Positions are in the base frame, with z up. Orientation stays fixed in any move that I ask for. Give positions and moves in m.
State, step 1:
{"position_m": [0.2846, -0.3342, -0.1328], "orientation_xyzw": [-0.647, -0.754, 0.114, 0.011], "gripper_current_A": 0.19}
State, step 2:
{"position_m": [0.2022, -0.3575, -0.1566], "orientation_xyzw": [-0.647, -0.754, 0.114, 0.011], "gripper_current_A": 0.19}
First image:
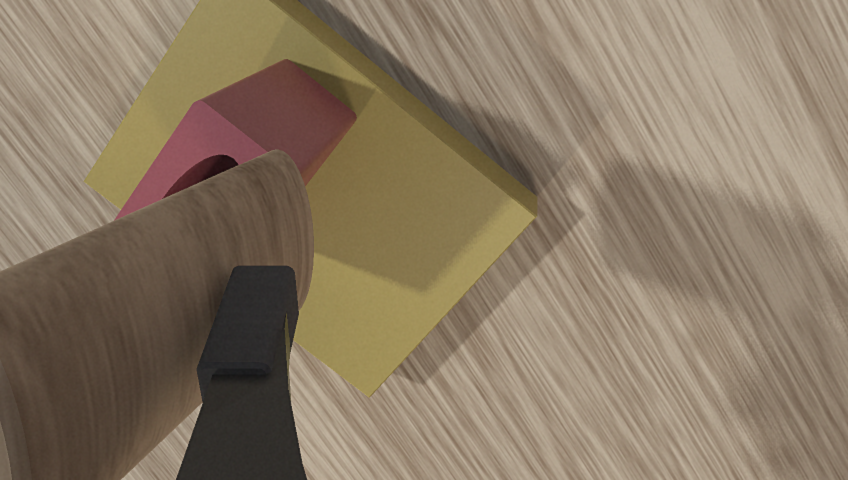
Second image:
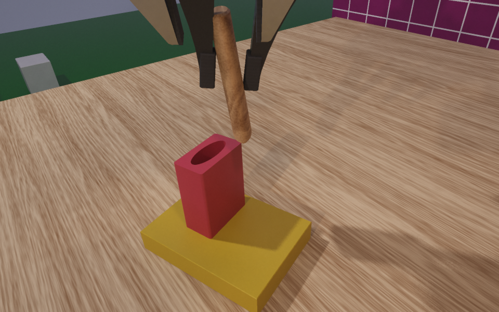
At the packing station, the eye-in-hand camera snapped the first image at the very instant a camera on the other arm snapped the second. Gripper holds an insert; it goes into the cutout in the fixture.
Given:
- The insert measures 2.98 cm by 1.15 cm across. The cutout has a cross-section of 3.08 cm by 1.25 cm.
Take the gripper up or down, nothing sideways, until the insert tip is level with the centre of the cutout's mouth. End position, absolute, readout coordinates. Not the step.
[0.2022, -0.3575, -0.1677]
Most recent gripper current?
0.19 A
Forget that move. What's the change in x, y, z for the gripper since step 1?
[-0.0824, -0.0233, -0.0238]
